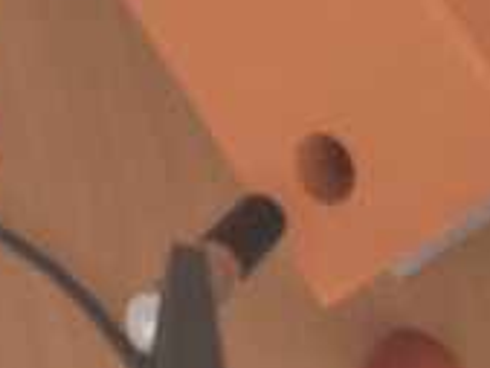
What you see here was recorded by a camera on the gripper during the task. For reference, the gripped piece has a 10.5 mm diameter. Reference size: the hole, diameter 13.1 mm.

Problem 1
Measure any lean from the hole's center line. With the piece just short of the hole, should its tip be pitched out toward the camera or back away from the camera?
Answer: Out toward the camera

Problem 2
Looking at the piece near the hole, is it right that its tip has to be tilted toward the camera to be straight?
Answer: Yes

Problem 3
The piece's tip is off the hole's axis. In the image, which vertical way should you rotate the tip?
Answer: Down

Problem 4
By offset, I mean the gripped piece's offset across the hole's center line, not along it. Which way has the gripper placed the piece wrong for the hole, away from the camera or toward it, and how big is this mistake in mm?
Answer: Away from the camera, 17.6 mm.

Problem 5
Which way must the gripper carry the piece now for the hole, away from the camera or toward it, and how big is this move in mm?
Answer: Toward the camera, 17.6 mm.

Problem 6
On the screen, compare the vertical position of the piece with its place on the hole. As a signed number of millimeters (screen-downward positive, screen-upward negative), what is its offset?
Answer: +3.4 mm

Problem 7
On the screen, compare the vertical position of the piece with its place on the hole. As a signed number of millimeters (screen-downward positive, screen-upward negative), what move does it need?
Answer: -3.4 mm

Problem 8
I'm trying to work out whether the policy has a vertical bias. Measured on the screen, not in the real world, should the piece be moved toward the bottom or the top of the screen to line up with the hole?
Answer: Top
